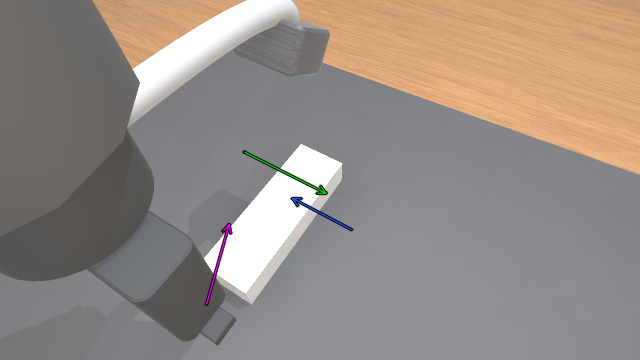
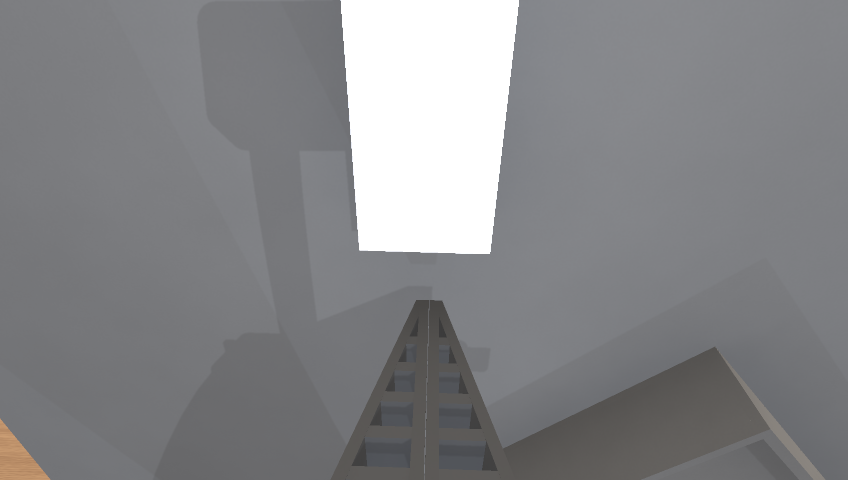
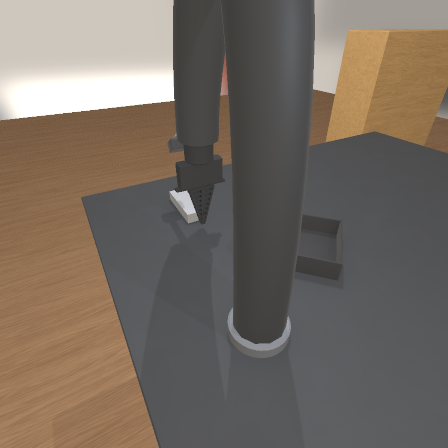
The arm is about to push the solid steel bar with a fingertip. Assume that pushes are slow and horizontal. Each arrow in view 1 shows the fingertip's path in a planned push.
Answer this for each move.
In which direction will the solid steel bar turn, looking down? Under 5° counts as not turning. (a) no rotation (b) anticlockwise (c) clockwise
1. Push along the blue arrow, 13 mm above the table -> b
